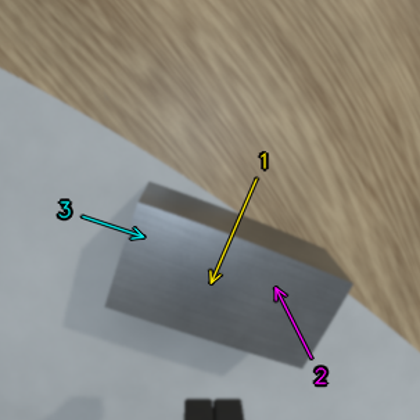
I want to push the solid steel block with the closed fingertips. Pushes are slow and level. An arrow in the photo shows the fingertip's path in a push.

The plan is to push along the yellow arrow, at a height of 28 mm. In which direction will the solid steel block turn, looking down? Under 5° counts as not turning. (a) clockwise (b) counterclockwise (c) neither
b

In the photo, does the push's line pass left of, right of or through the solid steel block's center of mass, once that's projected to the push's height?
Left of it

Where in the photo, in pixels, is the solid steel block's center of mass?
(226, 274)

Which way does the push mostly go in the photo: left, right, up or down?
down

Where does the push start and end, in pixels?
From (256, 178) to (211, 282)
